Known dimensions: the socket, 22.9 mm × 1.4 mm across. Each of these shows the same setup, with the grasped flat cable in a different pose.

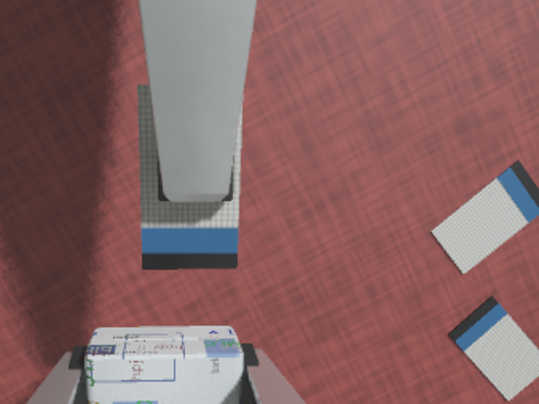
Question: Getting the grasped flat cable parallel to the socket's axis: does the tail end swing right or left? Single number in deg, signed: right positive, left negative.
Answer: 0
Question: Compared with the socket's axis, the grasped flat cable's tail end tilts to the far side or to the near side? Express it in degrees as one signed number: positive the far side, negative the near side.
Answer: -3
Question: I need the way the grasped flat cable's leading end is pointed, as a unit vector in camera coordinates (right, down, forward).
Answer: [0.00, 0.95, 0.31]

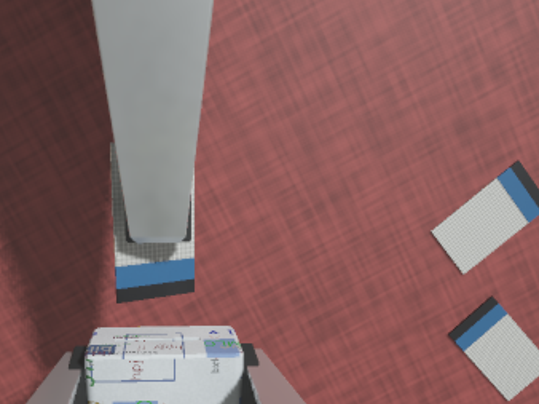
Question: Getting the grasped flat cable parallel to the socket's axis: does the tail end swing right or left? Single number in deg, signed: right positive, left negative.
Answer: 0
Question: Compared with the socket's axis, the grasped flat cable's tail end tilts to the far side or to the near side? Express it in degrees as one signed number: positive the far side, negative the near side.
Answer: -2
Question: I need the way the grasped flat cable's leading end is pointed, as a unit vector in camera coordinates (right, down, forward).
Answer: [0.00, 0.95, 0.30]

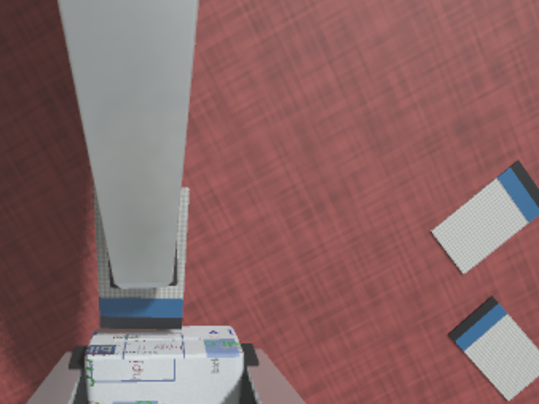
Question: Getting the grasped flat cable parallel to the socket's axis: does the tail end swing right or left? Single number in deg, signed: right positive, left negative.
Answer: -2
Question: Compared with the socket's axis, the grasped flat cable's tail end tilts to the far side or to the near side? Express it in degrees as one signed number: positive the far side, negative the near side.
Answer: -16
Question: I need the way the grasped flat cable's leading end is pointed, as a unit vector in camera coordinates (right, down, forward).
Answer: [-0.04, 0.86, 0.51]

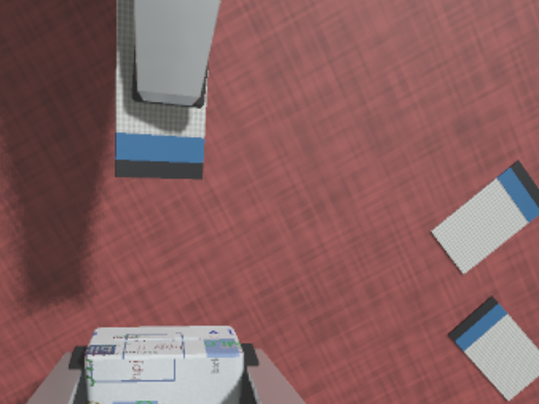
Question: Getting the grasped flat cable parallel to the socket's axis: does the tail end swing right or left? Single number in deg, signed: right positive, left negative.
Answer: -3
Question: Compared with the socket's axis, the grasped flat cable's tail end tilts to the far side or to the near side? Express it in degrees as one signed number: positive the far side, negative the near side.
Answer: +1
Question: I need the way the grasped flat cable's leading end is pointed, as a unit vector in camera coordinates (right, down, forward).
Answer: [-0.04, 0.97, 0.24]

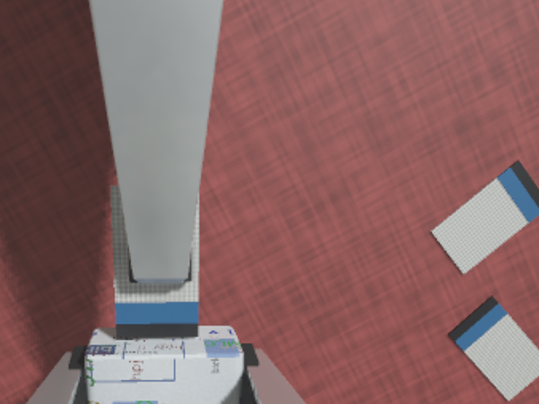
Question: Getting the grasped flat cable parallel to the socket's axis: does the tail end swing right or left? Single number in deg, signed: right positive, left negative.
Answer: 0
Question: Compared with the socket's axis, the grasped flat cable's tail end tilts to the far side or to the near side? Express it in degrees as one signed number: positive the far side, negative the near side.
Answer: 0
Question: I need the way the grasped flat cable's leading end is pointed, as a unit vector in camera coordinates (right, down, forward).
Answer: [0.00, 0.96, 0.26]

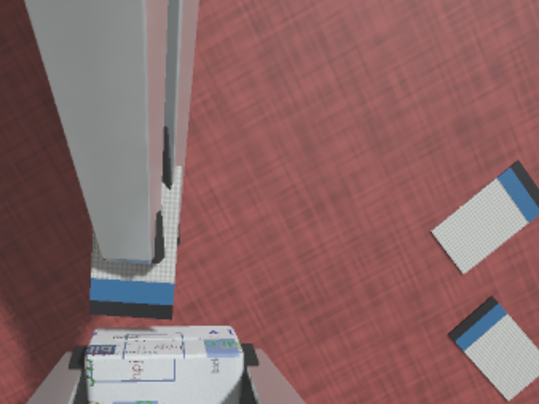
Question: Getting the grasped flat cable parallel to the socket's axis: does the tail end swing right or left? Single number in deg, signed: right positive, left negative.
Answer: -4
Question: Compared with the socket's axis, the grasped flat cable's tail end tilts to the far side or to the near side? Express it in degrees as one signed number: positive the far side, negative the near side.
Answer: +8
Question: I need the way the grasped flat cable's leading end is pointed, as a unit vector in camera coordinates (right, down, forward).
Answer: [-0.06, 0.99, 0.13]

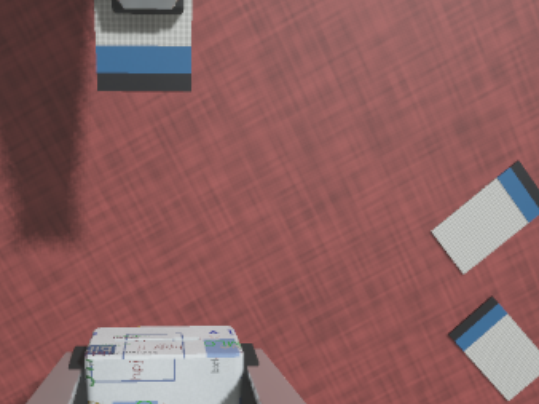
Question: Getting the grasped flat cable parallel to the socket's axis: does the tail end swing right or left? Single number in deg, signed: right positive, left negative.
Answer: 0
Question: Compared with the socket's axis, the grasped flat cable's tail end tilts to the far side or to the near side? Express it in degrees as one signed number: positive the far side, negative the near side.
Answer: 0
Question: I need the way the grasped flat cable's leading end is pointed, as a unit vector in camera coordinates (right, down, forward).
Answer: [0.00, 0.97, 0.26]

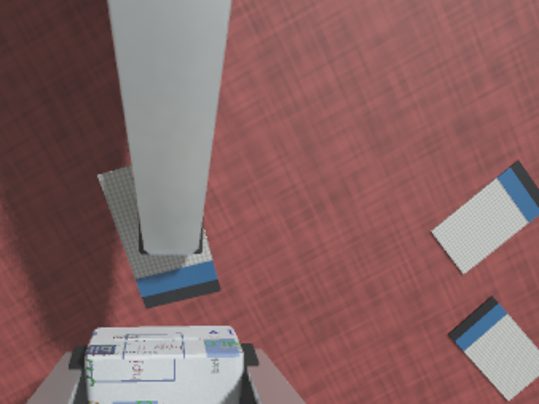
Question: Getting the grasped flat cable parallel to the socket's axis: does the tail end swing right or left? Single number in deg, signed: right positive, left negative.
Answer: +16
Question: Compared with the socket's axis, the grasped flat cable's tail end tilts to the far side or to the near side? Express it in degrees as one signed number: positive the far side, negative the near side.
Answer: -11
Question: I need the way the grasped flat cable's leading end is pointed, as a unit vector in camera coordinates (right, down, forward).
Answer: [0.28, 0.86, 0.44]
